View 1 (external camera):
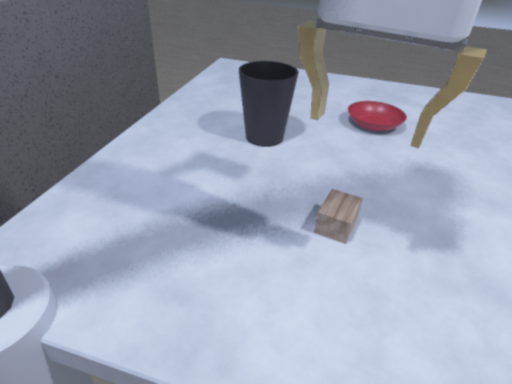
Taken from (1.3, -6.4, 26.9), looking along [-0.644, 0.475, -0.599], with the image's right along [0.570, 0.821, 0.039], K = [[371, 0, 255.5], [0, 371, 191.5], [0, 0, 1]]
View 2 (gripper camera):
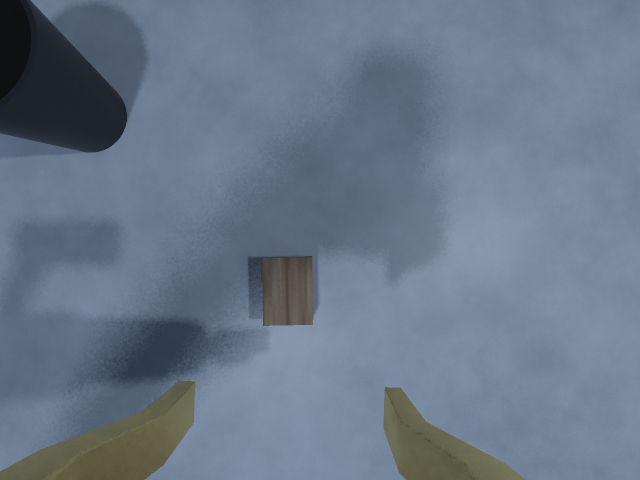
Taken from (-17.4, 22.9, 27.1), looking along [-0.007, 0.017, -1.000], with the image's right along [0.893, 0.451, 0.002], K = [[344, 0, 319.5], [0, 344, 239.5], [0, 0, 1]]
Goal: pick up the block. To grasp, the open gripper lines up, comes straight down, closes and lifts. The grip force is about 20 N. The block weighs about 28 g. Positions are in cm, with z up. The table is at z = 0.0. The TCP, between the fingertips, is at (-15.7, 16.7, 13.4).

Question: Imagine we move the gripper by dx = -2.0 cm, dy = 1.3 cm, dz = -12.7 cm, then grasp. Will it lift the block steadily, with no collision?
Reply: Yes

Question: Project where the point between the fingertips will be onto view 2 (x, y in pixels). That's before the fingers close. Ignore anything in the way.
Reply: (288, 301)

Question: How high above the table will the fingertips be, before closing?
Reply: 0.6 cm
